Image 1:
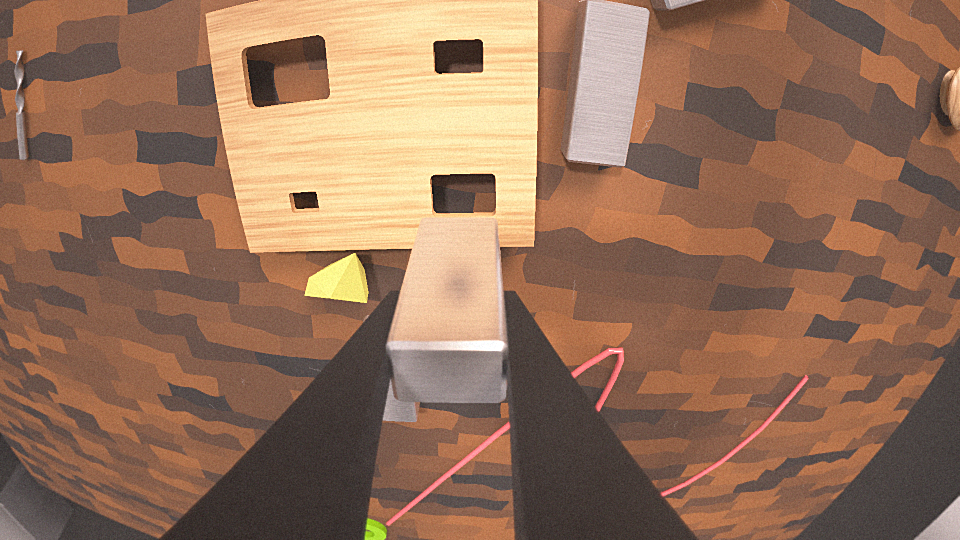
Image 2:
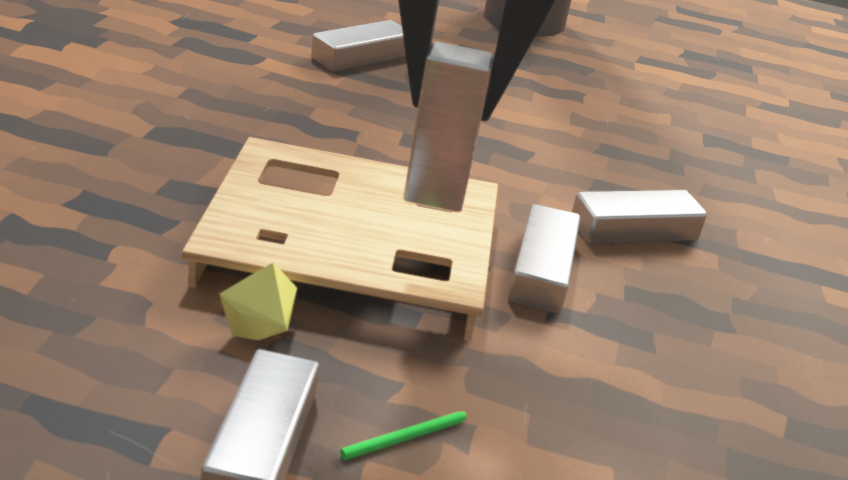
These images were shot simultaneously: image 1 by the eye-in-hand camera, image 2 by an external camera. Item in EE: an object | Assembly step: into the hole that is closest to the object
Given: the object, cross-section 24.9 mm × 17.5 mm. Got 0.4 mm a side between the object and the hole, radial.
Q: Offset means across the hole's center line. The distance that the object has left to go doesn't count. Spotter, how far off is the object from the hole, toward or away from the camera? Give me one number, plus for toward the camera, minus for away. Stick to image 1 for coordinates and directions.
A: -2.0 mm
